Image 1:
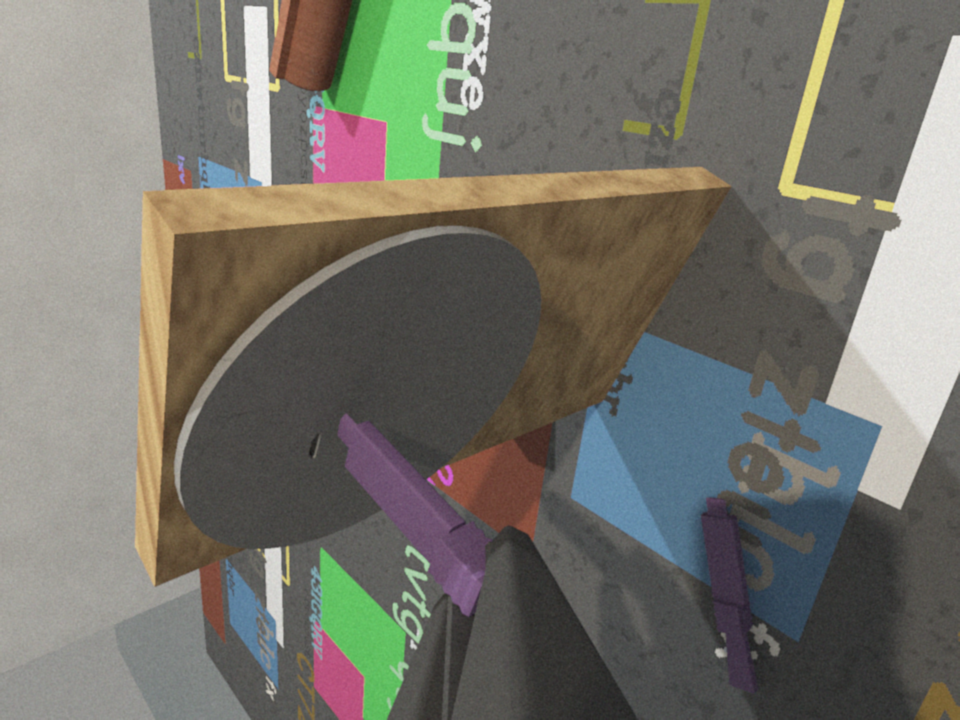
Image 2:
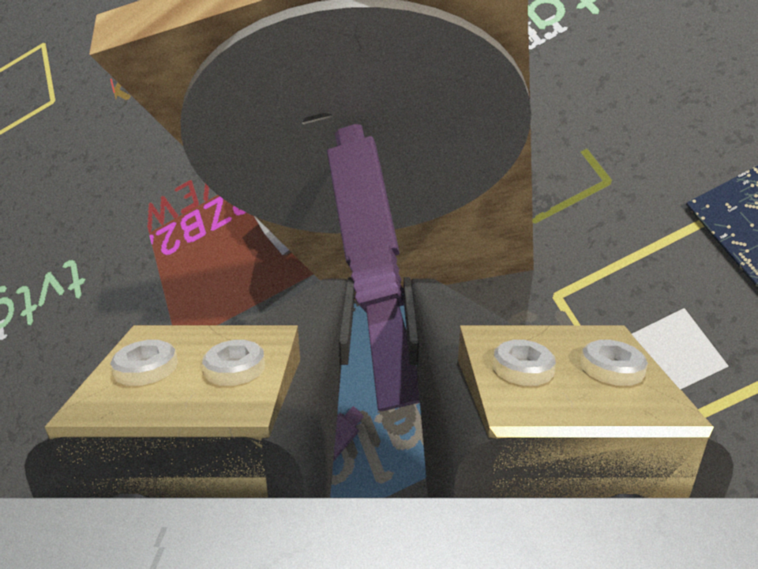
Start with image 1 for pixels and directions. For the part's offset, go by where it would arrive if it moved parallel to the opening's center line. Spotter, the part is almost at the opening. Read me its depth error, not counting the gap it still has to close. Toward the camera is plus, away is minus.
+3.1 mm
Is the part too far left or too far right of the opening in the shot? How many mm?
Right, 6.1 mm
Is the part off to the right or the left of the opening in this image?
The right
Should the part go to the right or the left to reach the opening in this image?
The left
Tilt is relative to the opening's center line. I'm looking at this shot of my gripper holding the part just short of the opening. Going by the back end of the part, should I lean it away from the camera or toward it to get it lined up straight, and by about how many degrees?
Away from the camera, 5°
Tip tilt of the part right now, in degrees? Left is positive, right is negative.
+4°
